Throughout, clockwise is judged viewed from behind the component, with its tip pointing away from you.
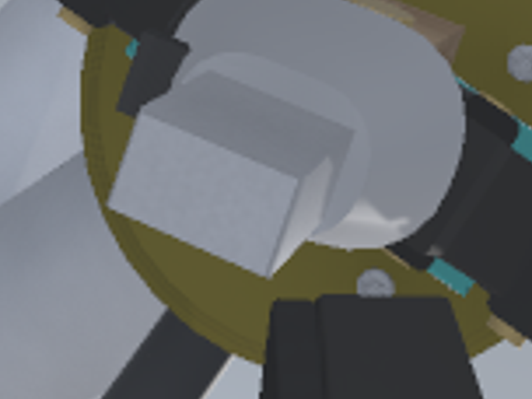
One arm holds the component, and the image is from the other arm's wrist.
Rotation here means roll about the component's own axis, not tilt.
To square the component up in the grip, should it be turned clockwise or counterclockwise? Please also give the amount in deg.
counterclockwise, 14 degrees

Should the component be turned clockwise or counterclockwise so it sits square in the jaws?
counterclockwise

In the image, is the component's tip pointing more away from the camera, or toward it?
toward
